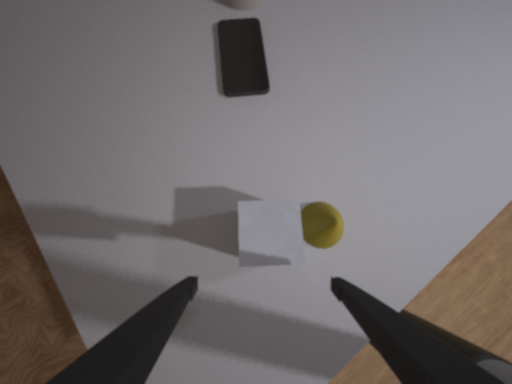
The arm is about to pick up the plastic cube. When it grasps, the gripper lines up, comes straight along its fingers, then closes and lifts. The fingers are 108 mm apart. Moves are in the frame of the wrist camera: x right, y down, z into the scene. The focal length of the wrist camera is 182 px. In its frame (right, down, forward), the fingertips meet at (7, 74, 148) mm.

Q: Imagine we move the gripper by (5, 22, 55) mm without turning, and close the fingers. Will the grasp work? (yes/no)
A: no

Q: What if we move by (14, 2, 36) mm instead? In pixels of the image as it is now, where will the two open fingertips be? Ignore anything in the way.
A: (223, 266) and (330, 267)

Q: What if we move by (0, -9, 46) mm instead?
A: (212, 252) and (312, 253)

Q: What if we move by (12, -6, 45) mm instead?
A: (223, 255) and (324, 256)

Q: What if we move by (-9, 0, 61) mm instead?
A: (207, 255) and (300, 256)

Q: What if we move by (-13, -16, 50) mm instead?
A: (200, 245) and (299, 246)

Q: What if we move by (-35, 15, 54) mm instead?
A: (181, 271) and (278, 272)

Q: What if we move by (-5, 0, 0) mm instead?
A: (192, 282) and (324, 283)

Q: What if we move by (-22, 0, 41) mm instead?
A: (189, 262) and (293, 263)
